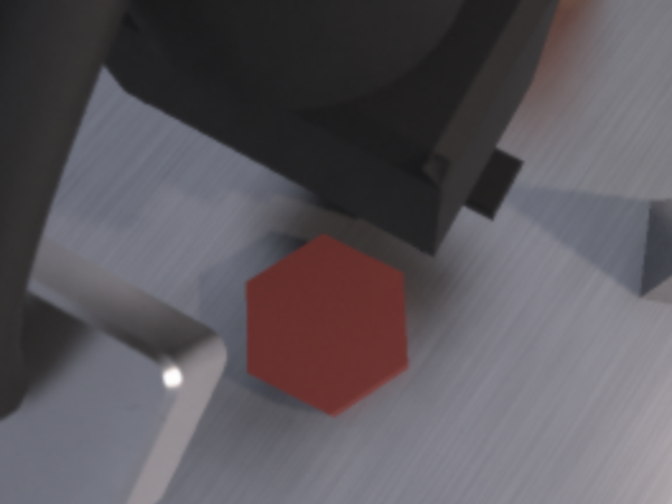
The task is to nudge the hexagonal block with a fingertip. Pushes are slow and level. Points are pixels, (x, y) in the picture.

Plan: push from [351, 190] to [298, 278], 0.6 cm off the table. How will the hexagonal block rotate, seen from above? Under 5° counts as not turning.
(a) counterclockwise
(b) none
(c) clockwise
a
